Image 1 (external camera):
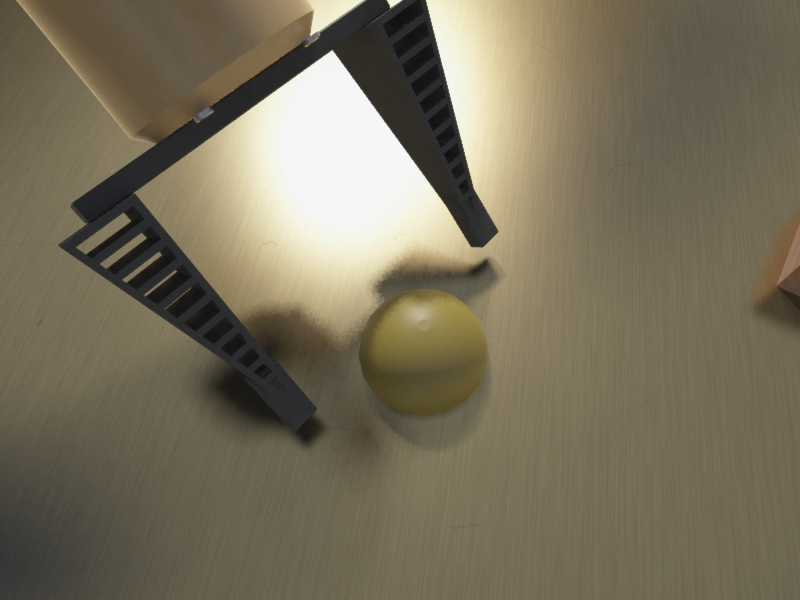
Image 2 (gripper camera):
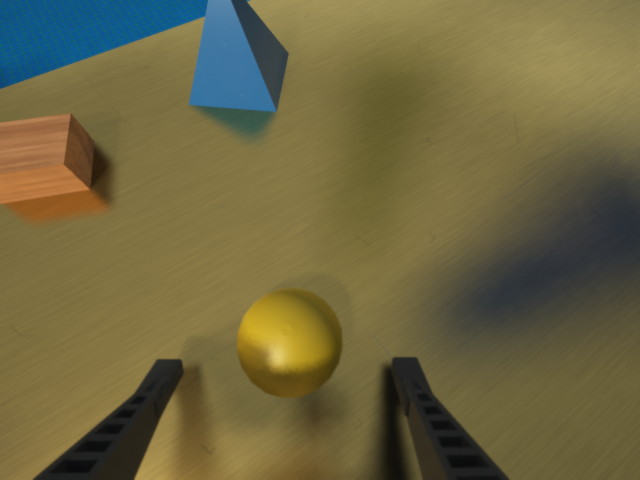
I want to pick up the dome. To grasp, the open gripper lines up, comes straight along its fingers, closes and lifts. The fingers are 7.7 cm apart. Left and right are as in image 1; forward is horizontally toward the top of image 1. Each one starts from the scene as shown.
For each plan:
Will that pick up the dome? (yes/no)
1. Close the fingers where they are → no
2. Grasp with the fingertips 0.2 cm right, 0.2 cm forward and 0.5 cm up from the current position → no
